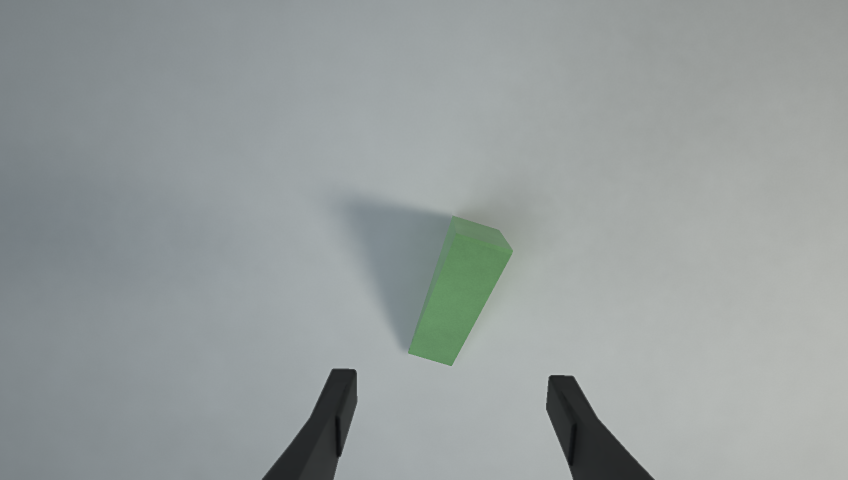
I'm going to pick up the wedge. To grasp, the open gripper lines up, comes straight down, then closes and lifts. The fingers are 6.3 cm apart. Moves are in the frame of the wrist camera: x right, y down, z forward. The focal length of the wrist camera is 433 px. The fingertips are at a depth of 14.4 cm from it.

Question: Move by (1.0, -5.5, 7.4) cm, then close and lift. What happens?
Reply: It's held firmly, and lifts cleanly.
